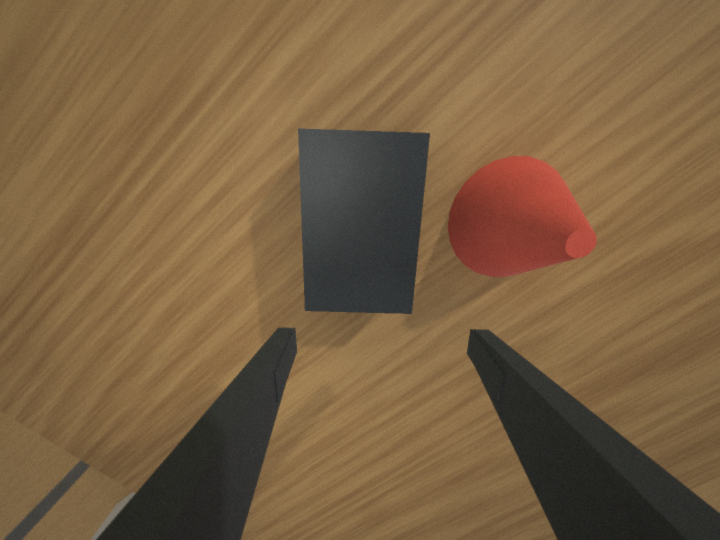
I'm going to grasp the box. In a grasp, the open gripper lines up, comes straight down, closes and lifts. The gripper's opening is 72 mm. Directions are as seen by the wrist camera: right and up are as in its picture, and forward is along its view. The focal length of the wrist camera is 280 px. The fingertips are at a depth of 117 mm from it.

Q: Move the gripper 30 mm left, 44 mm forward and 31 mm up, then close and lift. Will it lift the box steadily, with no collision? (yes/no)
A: no
